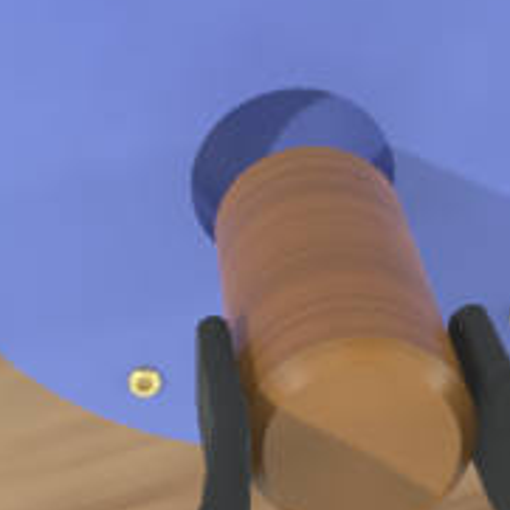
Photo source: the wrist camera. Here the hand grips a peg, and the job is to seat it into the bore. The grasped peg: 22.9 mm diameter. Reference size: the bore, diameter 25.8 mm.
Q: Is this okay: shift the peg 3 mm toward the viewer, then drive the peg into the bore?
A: Not yet. Swing the peg's back end 2° to the right, pivoting on its tip. Then make that move, and slide it straight in.
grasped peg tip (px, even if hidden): (307, 223)
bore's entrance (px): (292, 182)
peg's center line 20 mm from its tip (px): (327, 308)
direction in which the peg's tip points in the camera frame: [0.01, -0.39, 0.92]
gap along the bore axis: 6 mm
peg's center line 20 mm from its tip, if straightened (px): (335, 308)
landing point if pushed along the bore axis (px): (299, 199)
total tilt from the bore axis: 3°
